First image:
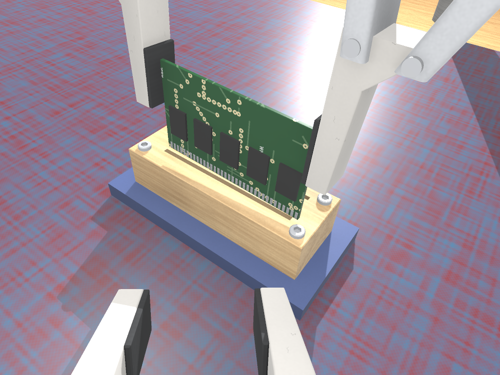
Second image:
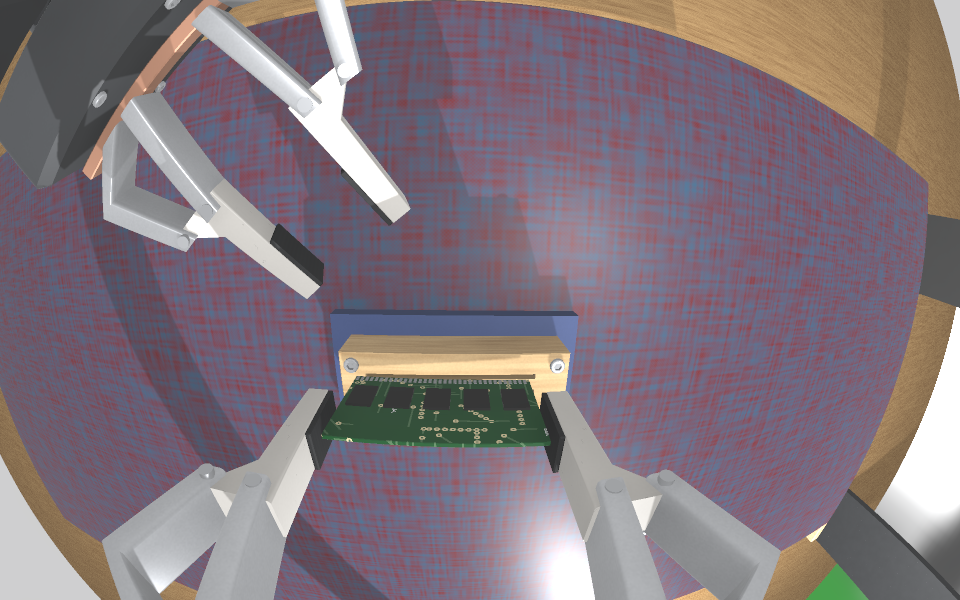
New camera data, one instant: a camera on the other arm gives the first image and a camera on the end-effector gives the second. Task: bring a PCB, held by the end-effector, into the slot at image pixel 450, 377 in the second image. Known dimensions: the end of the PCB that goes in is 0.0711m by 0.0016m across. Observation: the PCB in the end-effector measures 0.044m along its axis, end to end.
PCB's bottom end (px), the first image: (229, 179)
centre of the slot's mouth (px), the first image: (223, 181)
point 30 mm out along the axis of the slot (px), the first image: (223, 125)
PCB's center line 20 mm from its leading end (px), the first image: (230, 143)
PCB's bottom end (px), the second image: (441, 380)
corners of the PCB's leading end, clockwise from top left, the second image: (360, 375), (525, 379), (525, 382), (360, 379)
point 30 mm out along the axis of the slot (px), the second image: (449, 416)
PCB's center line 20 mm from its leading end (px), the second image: (438, 405)
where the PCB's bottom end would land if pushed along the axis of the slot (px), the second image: (441, 377)
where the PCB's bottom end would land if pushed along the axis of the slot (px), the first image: (229, 185)
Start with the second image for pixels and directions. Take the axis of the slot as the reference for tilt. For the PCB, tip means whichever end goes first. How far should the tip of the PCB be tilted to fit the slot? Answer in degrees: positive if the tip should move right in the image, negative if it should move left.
-2°
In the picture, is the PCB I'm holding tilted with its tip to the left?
No
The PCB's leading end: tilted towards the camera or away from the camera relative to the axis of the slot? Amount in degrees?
0°
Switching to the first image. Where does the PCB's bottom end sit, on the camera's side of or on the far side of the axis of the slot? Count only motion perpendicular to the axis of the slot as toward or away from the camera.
camera's side
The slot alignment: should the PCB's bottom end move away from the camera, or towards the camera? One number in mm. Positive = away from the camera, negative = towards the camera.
2.3
